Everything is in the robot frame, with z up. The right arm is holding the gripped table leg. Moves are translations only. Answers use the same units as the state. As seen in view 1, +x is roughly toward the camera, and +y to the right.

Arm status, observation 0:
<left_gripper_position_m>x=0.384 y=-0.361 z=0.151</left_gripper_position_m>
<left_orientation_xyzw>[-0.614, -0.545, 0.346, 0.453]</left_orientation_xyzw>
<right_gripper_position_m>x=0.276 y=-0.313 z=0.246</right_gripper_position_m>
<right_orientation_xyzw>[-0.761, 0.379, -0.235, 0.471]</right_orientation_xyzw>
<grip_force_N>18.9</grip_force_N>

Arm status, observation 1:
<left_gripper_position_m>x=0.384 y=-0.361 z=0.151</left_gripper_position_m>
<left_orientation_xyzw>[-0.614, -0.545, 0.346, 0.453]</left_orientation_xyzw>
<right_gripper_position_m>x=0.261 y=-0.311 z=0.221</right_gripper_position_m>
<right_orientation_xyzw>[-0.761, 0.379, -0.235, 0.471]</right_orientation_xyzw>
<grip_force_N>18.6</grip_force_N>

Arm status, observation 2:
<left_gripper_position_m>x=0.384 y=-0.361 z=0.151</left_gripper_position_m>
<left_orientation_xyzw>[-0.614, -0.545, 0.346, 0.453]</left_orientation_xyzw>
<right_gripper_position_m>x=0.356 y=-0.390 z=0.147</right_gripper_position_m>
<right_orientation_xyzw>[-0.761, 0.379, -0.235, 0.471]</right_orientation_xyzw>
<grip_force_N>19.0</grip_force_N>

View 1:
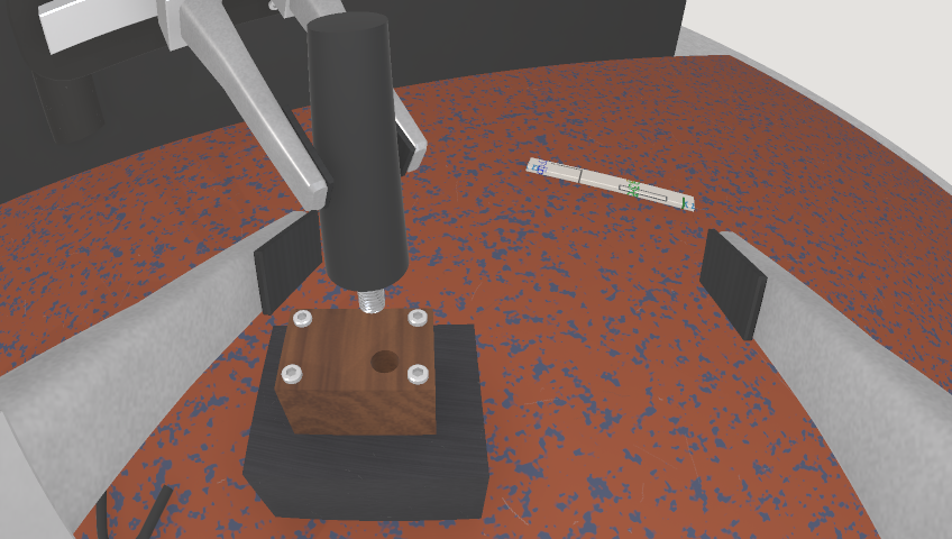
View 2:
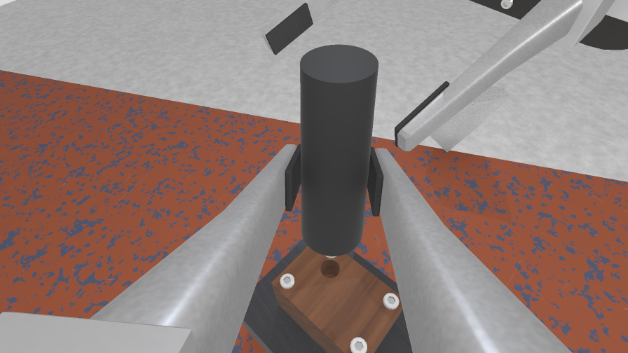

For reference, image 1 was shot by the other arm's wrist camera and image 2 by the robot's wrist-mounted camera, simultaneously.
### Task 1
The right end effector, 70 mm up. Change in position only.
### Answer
x=0.000 y=0.000 z=0.070
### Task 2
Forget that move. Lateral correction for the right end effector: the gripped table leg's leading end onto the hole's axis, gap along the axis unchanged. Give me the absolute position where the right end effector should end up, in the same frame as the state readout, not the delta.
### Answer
x=0.358 y=-0.388 z=0.147
